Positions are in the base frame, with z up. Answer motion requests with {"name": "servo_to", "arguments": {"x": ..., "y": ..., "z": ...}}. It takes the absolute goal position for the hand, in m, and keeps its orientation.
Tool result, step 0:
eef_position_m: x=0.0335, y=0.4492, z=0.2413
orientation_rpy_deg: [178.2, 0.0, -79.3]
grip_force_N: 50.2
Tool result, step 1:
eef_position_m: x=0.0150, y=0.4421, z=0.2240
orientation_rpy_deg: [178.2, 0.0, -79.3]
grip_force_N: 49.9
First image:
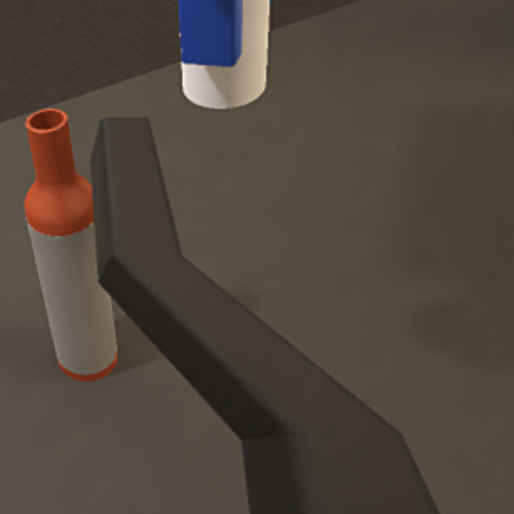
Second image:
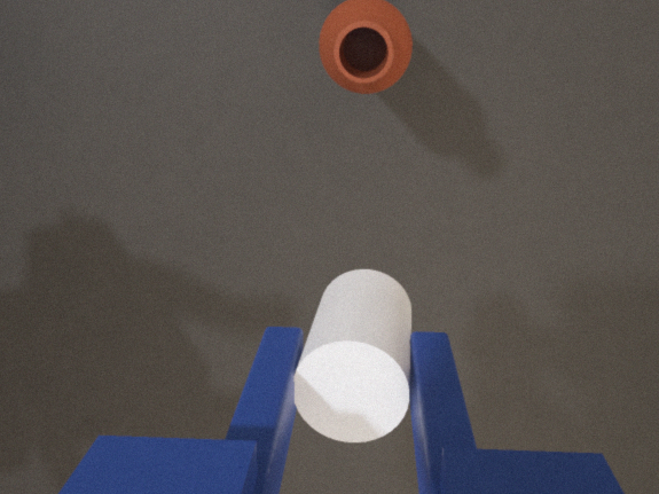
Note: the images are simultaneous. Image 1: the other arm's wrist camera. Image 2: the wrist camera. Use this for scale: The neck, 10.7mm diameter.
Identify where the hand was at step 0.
x=0.0335, y=0.4492, z=0.2413
